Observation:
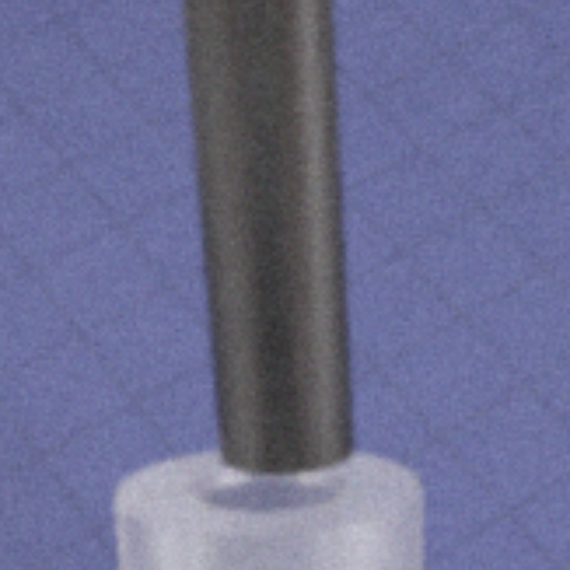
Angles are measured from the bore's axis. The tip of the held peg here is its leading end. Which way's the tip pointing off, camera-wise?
Away from the camera.

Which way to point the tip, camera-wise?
Toward the camera.

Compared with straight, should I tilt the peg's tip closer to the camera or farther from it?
Closer to the camera.

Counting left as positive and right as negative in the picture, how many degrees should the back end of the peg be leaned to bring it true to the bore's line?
-2°

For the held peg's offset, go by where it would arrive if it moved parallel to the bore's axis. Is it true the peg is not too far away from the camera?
Yes

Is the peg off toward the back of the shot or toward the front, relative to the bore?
Toward the front

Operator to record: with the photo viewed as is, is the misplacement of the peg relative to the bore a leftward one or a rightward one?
Rightward

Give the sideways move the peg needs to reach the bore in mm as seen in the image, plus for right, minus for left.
-1.7 mm

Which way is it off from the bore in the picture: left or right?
Right
